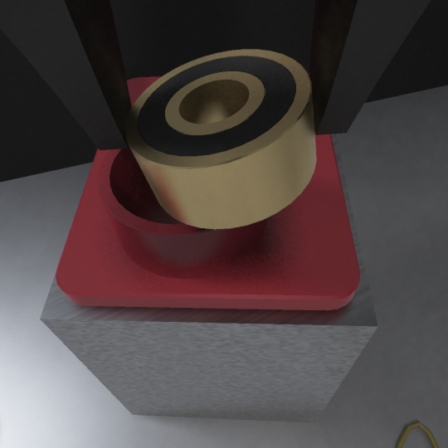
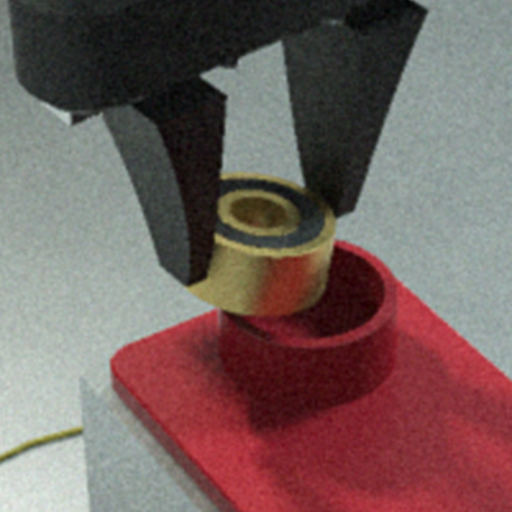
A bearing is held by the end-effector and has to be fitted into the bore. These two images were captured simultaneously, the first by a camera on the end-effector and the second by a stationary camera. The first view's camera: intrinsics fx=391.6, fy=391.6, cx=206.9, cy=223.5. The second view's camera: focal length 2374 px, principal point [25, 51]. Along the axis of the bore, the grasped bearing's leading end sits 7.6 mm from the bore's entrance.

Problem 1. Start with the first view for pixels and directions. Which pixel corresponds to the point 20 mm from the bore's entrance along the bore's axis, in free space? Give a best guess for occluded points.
[173, 108]

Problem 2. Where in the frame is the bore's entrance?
[182, 166]

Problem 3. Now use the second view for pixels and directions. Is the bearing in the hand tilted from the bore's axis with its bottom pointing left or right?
left

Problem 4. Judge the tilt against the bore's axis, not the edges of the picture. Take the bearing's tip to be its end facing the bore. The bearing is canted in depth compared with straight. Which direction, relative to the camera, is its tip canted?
Toward the camera

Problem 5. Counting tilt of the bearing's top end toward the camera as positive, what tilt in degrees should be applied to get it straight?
5°

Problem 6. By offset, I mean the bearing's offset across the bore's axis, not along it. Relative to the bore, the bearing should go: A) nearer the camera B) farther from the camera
B

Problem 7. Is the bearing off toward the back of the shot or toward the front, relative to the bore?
Toward the front

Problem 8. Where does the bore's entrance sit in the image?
[307, 289]

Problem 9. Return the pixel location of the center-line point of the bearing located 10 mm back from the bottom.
[253, 241]

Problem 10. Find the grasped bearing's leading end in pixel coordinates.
[248, 271]

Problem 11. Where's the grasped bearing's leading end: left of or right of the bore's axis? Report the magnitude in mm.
left, 16.3 mm

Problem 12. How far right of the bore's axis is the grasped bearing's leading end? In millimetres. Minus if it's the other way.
-16.3

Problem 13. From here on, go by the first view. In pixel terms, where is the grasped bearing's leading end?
[231, 164]

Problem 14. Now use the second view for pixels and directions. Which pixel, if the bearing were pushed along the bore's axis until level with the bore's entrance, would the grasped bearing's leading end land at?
[248, 293]

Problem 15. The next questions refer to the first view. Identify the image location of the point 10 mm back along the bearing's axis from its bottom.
[222, 133]

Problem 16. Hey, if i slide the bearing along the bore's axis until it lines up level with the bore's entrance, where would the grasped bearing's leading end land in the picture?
[232, 184]

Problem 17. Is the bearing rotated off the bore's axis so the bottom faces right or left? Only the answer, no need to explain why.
right

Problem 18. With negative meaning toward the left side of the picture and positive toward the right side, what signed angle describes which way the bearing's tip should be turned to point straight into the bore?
-10°
